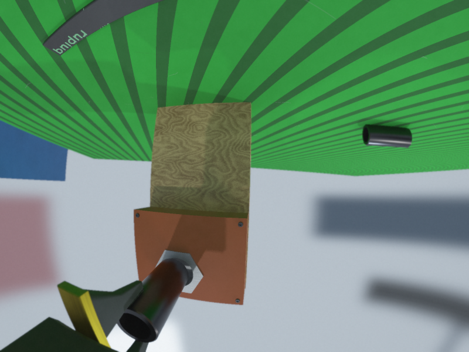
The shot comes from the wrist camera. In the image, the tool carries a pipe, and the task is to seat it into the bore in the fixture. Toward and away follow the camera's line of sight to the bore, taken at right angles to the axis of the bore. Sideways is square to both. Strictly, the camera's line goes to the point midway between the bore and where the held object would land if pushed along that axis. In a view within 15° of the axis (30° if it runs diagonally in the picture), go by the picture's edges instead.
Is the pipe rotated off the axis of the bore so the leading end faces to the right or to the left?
Left
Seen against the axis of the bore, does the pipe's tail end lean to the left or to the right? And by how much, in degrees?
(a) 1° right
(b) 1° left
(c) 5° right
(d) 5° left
c
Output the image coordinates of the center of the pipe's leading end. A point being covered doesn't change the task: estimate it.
(173, 272)
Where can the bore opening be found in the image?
(177, 272)
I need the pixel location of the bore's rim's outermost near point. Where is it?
(187, 263)
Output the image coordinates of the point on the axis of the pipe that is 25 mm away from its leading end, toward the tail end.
(163, 285)
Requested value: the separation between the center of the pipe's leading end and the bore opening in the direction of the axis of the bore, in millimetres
4
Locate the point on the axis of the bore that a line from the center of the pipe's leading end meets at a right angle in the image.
(176, 274)
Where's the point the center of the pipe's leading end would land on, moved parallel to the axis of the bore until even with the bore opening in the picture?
(174, 271)
